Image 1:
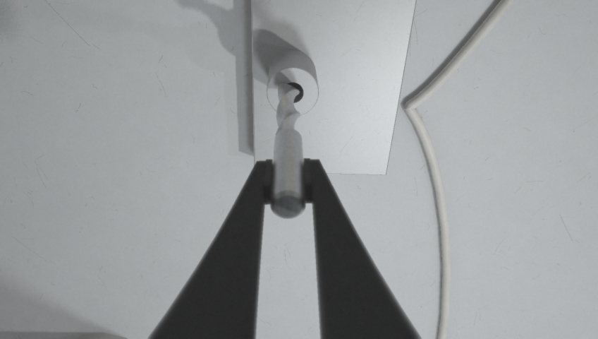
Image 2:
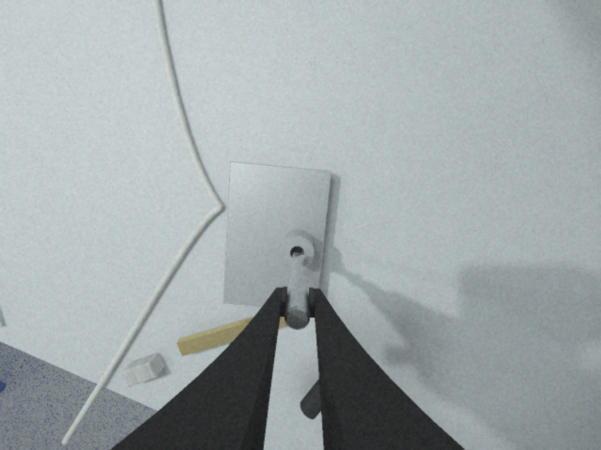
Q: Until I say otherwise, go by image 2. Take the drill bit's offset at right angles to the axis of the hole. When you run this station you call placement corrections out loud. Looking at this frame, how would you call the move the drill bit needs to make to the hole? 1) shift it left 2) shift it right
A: 1
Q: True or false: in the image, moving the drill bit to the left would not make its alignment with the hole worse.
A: True
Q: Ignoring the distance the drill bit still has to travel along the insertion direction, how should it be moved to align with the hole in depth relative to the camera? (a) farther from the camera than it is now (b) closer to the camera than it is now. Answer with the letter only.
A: b
